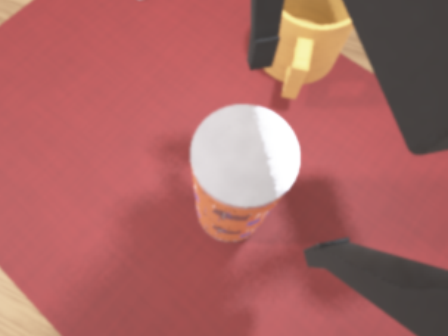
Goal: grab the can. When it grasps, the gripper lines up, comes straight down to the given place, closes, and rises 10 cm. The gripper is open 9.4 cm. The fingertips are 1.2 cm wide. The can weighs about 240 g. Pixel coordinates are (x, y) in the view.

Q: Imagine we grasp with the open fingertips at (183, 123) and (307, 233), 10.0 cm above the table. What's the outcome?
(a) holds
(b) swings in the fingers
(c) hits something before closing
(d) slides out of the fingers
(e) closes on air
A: a
